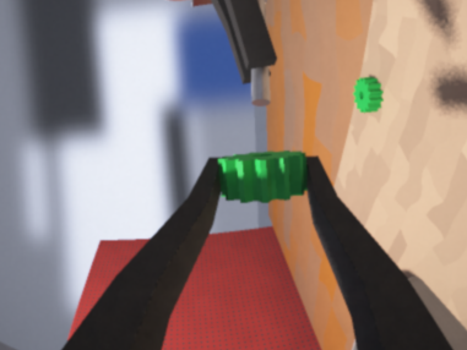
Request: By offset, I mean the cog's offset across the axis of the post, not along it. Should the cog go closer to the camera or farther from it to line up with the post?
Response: Closer

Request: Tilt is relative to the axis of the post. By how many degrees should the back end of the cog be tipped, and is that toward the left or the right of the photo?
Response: 3°, toward the left.

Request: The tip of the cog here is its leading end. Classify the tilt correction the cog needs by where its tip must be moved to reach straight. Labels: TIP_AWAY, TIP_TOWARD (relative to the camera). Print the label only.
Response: TIP_AWAY

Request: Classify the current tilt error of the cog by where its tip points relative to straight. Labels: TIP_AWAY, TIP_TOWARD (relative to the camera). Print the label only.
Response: TIP_TOWARD

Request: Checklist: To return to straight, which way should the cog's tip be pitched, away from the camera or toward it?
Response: The tip should be pitched 20° away from the camera.
